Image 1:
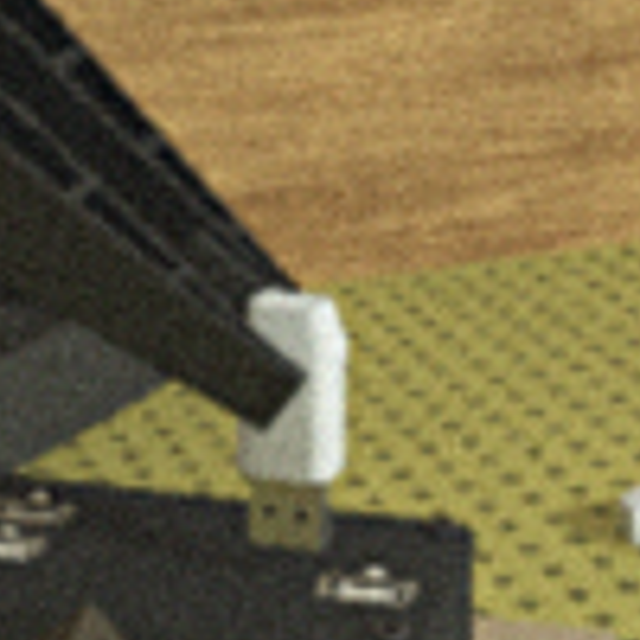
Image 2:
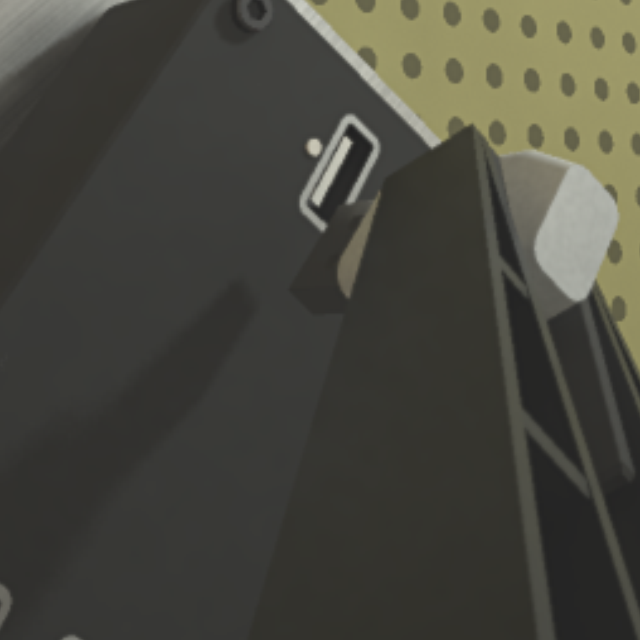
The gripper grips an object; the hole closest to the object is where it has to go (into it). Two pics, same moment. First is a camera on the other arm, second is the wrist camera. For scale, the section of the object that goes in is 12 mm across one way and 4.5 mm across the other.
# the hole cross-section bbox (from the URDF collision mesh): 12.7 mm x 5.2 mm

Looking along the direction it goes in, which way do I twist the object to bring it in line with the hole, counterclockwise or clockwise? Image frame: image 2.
Twist it 4.2° counterclockwise.

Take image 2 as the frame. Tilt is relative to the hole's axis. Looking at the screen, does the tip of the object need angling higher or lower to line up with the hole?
Higher

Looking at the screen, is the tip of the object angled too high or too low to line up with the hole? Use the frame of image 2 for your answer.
Too low

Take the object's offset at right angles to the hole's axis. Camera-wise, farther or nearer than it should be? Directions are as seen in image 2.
Nearer

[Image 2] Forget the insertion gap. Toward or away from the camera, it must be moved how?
Away from the camera

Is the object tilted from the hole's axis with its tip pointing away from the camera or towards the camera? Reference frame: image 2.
Away

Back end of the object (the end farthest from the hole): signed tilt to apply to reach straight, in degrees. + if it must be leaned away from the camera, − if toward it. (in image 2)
3.5°

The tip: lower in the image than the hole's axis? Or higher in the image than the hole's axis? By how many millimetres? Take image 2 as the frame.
9.5 mm lower
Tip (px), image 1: (288, 541)
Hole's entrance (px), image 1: (365, 589)
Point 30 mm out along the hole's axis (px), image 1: (366, 412)
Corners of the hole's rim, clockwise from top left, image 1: (330, 577), (409, 586), (401, 601), (322, 591)
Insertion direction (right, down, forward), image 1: [0.04, 0.89, 0.45]
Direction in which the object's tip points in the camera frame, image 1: [0.01, 0.92, 0.38]
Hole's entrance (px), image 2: (340, 174)
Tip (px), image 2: (326, 258)
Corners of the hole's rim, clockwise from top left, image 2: (349, 120), (375, 146), (331, 230), (304, 204)
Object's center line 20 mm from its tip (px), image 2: (440, 246)
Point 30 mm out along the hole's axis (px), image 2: (520, 156)
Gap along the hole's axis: 6.5 mm
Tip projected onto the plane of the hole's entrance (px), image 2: (291, 259)
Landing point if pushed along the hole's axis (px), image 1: (289, 578)
